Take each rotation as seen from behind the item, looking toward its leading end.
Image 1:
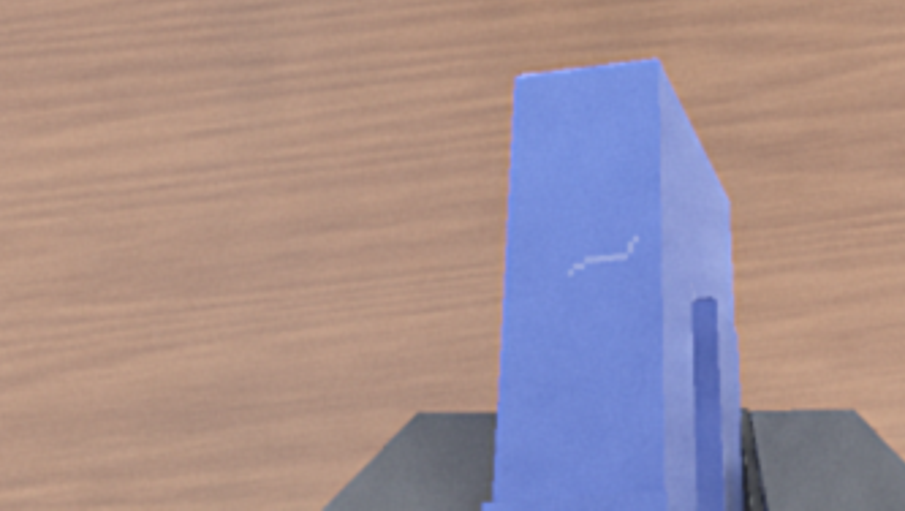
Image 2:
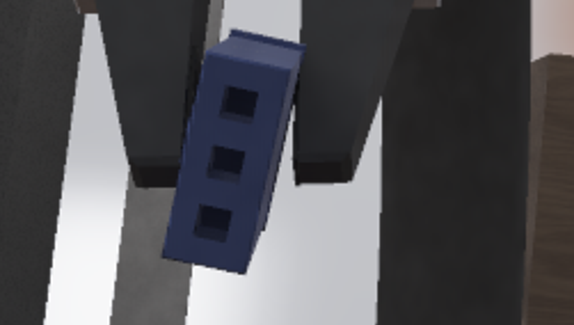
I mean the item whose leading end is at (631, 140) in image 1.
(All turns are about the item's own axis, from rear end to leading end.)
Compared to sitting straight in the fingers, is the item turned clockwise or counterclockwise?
counterclockwise

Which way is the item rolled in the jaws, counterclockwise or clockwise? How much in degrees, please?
14 degrees counterclockwise
